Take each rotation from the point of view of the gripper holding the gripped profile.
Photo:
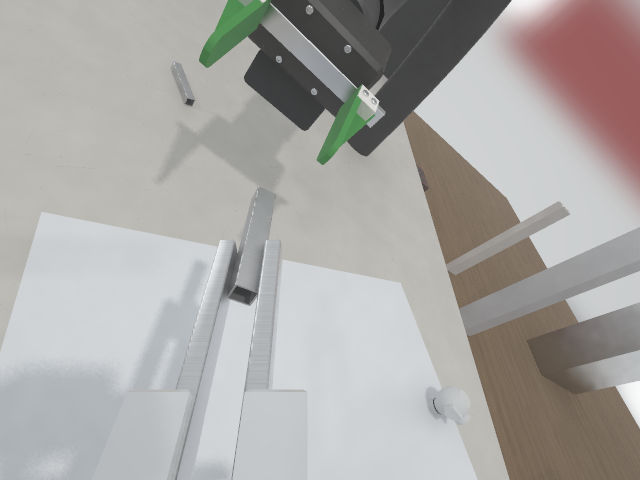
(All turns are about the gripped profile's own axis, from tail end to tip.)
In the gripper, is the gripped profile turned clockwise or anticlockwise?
clockwise
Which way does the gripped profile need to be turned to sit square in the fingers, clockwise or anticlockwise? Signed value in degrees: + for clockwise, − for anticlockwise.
-30
